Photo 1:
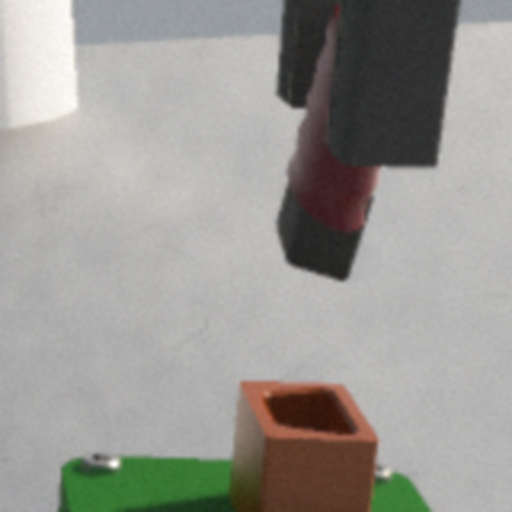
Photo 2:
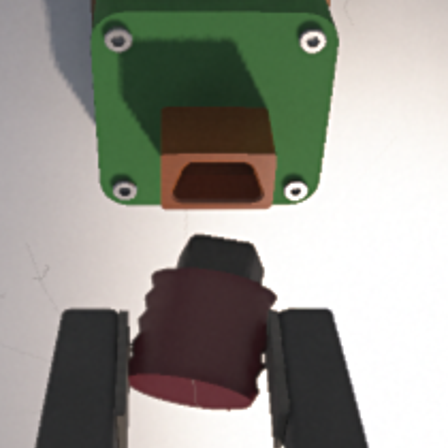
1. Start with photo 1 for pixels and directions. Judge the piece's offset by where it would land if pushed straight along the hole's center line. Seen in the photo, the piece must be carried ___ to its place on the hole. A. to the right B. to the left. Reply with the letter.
A
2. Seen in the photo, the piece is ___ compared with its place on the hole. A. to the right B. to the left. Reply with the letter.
B
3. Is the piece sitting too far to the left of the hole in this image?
Yes
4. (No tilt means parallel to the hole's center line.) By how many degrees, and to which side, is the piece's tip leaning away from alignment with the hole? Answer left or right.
9.7 degrees, left
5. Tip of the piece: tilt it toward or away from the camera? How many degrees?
Toward, 11.4°
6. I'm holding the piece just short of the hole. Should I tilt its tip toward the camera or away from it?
Toward the camera.
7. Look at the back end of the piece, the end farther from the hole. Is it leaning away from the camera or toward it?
Toward it
